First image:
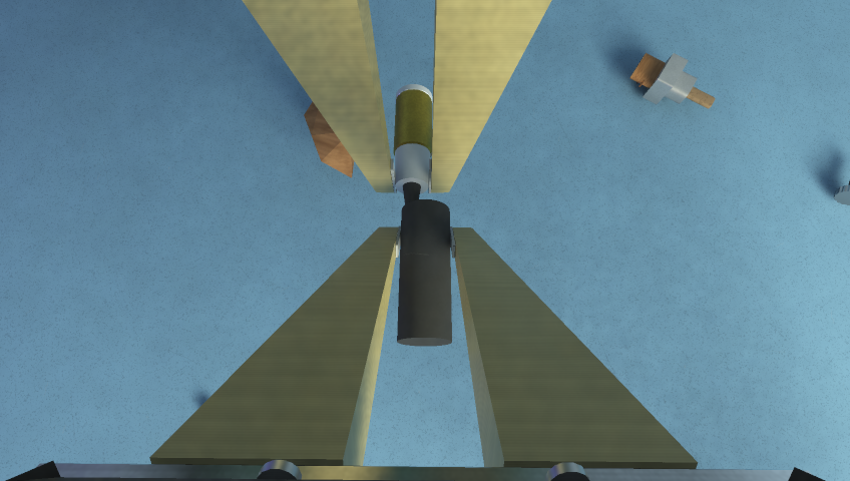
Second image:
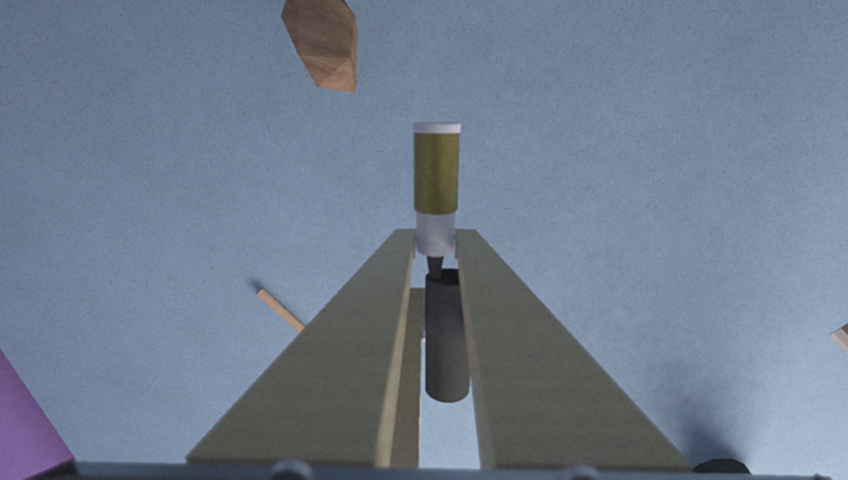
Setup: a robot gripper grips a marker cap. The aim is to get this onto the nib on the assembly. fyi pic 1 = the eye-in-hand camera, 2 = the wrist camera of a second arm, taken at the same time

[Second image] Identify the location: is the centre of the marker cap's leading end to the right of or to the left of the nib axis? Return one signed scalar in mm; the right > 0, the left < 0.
5.8
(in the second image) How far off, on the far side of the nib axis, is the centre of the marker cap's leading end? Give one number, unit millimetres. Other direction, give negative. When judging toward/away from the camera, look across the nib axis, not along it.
0.4
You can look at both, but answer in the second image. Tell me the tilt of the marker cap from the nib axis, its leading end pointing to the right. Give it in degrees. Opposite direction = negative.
0
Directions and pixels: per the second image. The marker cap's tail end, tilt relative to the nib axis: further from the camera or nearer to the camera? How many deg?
0°
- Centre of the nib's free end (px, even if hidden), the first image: (411, 209)
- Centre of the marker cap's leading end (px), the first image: (425, 210)
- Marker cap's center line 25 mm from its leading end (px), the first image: (425, 269)
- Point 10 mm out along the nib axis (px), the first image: (410, 232)
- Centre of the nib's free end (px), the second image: (434, 276)
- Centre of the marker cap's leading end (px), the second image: (449, 276)
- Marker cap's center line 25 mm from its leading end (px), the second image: (448, 332)
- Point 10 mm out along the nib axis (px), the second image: (434, 299)
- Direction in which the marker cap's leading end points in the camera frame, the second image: [0.00, -0.96, -0.30]
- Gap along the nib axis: 0.1 mm
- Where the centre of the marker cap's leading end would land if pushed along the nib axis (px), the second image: (449, 276)
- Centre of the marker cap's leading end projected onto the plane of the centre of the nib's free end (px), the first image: (425, 210)
